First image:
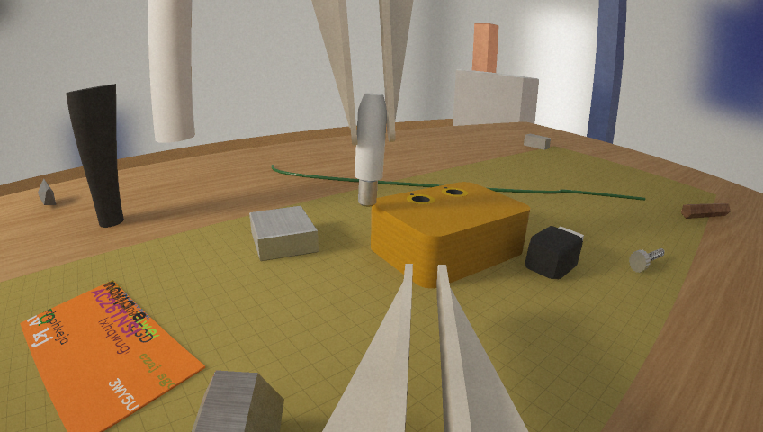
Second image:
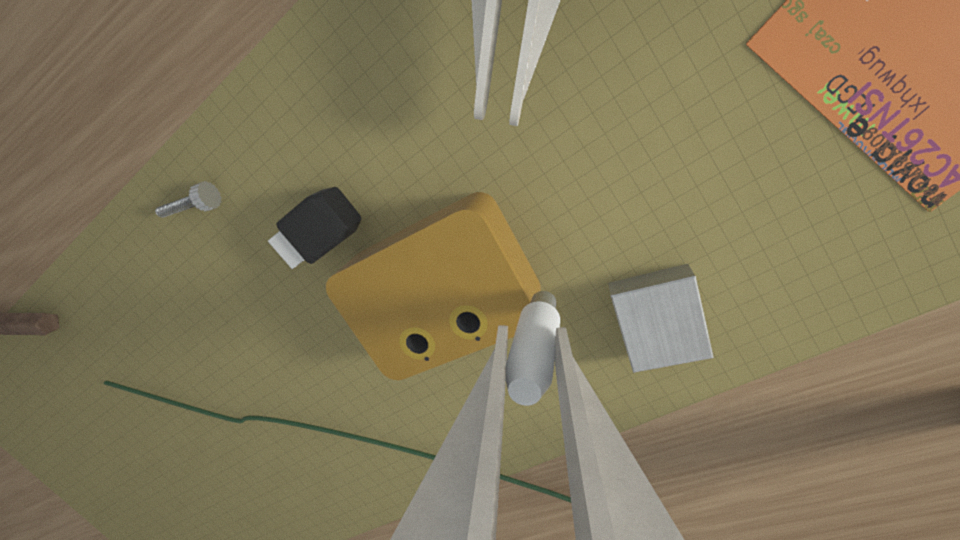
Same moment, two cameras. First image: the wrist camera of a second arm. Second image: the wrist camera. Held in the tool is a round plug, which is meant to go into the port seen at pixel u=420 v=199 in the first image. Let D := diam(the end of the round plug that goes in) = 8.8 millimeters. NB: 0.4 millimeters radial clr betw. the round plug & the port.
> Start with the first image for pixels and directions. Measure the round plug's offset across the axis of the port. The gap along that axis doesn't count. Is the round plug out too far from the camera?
No

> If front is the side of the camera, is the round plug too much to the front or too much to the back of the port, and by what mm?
Too much to the front, 16.2 mm.

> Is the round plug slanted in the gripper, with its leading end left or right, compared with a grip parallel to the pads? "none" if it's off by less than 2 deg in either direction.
Left

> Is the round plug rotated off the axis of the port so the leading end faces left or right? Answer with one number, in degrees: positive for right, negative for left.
-2

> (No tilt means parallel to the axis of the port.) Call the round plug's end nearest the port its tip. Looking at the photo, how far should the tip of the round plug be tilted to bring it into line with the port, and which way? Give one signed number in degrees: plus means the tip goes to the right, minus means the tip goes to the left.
2°

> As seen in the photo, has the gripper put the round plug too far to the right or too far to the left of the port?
It has put it too far to the left.
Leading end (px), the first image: (367, 204)
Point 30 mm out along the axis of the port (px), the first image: (424, 142)
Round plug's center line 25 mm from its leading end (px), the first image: (370, 153)
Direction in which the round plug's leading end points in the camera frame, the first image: [-0.07, 0.92, 0.38]
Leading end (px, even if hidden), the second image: (544, 300)
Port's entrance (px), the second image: (468, 322)
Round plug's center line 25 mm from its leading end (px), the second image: (536, 336)
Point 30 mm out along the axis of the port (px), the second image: (449, 368)
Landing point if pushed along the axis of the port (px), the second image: (544, 297)
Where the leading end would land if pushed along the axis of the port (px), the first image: (367, 208)
